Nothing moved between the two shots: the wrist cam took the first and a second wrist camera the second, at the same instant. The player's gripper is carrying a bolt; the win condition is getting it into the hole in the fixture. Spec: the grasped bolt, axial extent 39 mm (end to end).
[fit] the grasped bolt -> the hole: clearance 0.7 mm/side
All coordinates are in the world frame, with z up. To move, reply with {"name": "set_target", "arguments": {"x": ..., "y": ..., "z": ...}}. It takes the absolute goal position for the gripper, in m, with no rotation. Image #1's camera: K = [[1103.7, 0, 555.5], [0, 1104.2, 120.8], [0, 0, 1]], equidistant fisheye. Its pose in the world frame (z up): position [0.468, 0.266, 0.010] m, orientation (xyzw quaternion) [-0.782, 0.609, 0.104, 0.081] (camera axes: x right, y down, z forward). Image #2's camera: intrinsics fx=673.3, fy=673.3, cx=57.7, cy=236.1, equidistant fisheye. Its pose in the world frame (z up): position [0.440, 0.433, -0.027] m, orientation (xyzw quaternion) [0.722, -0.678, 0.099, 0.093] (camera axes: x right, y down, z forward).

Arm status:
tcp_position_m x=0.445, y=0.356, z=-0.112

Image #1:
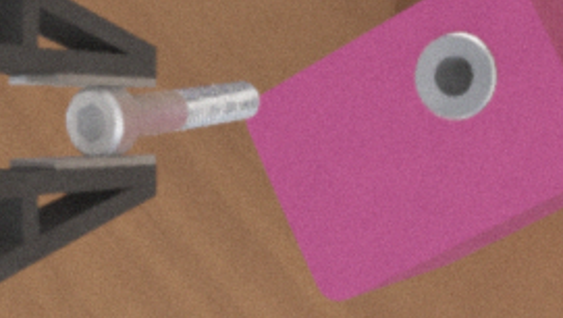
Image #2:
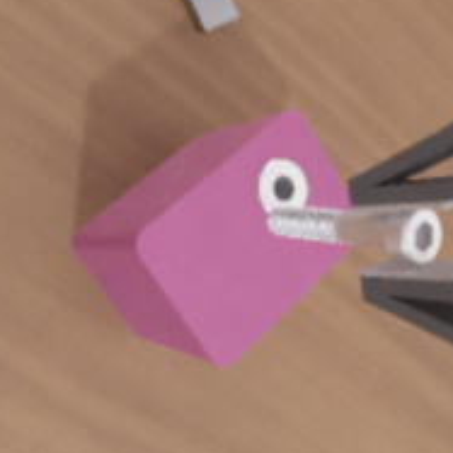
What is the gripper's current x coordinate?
0.445

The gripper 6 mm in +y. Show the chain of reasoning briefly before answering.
Now at x=0.445, y=0.356, z=-0.112
Move by x=0.000, y=0.006, z=0.000
x: 0.445 + 0.000 = 0.445
y: 0.356 + 0.006 = 0.362
z: -0.112 + 0.000 = -0.112
Final answer: {"name": "set_target", "arguments": {"x": 0.445, "y": 0.362, "z": -0.112}}
